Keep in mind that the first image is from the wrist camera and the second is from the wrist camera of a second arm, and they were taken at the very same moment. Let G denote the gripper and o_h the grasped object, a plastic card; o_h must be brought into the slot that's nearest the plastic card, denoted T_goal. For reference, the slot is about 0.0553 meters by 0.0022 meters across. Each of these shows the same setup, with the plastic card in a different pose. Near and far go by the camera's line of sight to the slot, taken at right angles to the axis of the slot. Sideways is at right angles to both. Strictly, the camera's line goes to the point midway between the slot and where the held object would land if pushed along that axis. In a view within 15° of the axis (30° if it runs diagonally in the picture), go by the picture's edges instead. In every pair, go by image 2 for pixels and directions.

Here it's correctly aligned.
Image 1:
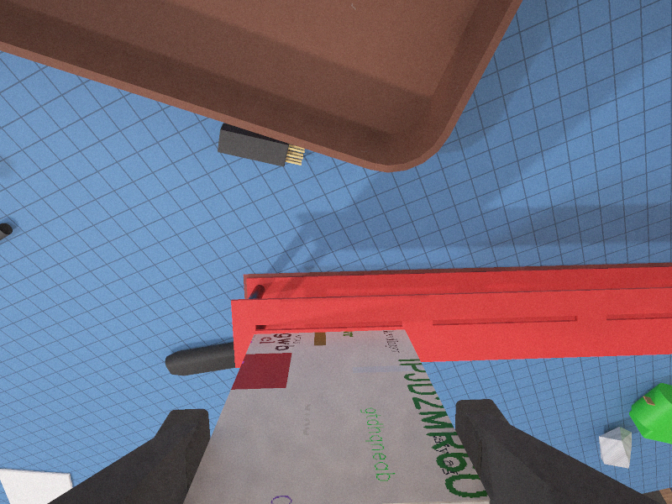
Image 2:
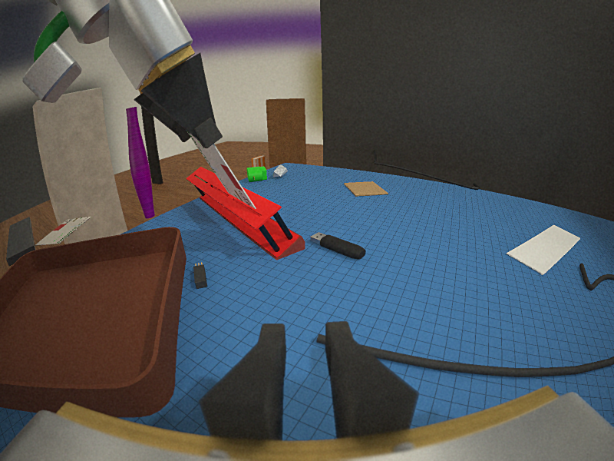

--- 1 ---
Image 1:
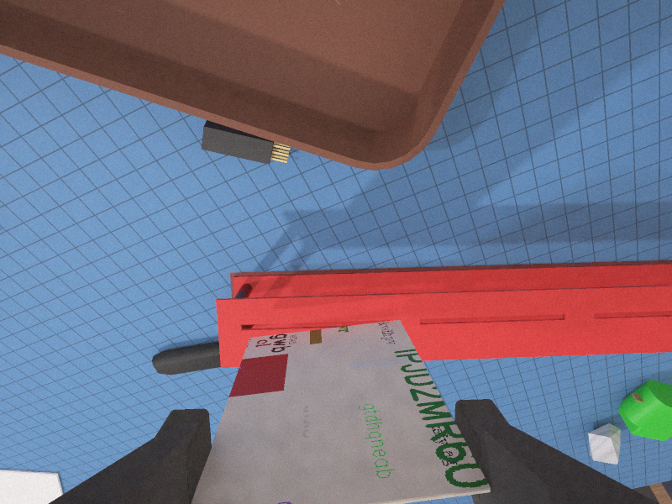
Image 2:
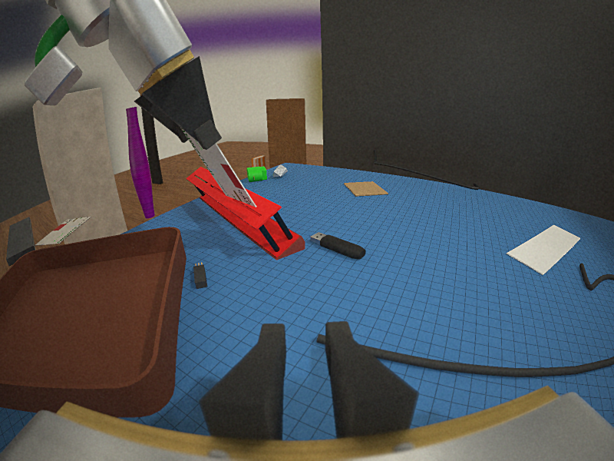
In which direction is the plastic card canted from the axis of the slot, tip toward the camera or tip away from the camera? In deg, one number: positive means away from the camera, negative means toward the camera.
-1
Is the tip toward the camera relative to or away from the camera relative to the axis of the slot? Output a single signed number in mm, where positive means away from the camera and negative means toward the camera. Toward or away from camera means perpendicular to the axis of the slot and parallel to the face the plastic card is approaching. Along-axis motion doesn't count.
+3.3
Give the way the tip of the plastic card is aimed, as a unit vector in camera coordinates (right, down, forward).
[0.38, 0.69, 0.62]

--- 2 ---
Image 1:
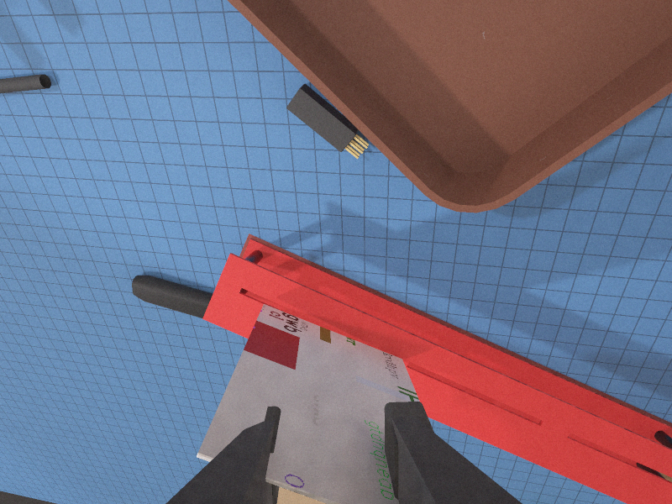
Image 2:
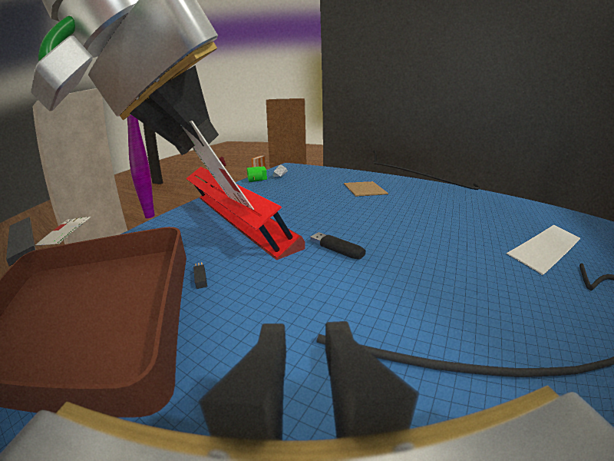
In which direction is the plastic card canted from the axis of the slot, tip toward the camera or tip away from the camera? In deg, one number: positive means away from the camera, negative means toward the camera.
-2
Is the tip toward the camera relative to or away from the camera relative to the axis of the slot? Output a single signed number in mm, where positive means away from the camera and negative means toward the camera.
+8.8
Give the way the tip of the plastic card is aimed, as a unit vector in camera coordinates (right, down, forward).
[0.42, 0.68, 0.60]

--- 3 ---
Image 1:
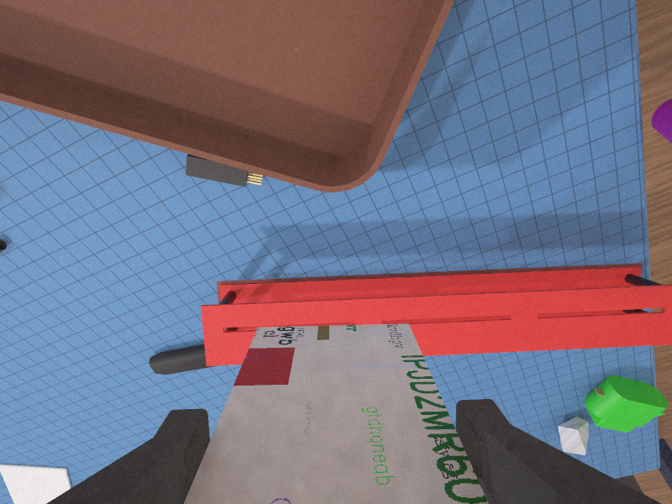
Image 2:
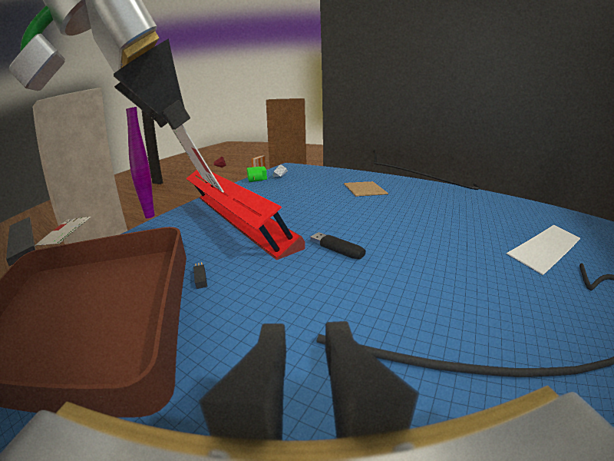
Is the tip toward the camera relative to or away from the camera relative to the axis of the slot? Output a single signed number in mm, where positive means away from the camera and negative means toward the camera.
+16.4
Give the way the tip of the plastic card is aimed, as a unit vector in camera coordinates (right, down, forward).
[0.34, 0.69, 0.63]
